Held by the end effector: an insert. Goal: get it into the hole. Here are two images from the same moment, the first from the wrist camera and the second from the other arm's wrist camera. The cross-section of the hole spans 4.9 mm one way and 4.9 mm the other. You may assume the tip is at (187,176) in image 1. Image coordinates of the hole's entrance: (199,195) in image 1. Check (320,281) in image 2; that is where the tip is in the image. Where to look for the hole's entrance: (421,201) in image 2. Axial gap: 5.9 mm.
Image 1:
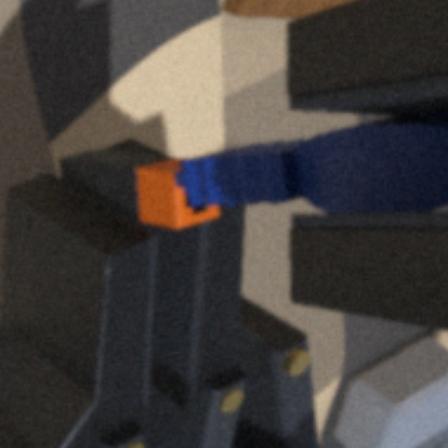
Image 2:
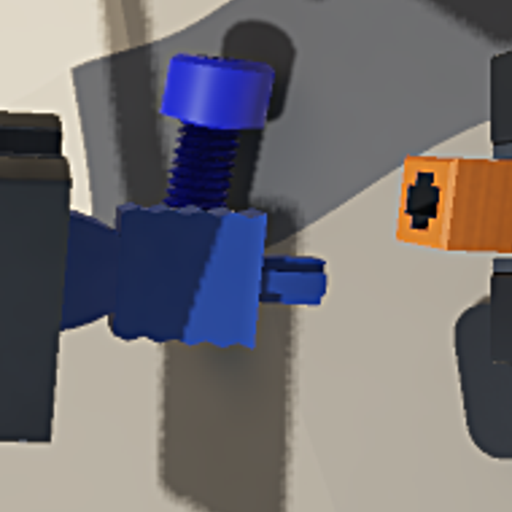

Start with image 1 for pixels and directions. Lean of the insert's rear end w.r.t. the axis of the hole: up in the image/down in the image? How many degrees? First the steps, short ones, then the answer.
Tip at (187,176)
30 mm back along its center line: (431,160)
If it were straight, that would be at (436,209)
The difference has a component of 48.2 px up in the image
At about 10.66 px/mm, that's 48.2 / 10.66 = 4.5 mm
Its rear end leans asin(4.5 / 30) = 9° that way, so its tip points down in the image
So: 9° up
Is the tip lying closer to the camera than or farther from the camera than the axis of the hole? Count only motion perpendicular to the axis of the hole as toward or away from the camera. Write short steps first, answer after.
Image 1: tip at (187,176), hole at (199,195)
Image 2: tip at (320,281), hole at (421,201)
Let g be the gap along the axis, d the offset away from image 1's camera, and s the offset downward in image 1
s ≈ -2.2 mm
In image 1 it looks -1.7 mm out along the axis: 0.75 g + 0.67 d + 0.01 s = -1.7
In image 2 it looks 7.8 mm out along the axis: 0.86 g - 0.18 d - 0.47 s = 7.8
Solving: g = 5.9 mm, d = -9.2 mm
So: closer
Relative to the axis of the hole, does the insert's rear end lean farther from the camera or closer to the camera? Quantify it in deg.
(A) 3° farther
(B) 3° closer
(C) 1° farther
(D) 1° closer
B
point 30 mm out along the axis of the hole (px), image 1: (427,230)
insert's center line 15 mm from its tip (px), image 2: (154,272)
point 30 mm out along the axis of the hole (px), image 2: (81,184)
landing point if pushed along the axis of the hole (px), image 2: (381,283)
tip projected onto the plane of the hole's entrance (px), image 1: (151,171)
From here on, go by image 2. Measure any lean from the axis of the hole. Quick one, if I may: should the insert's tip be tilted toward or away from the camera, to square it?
Away
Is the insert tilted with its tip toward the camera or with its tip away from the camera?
It's tilted 9° with its tip toward the camera.
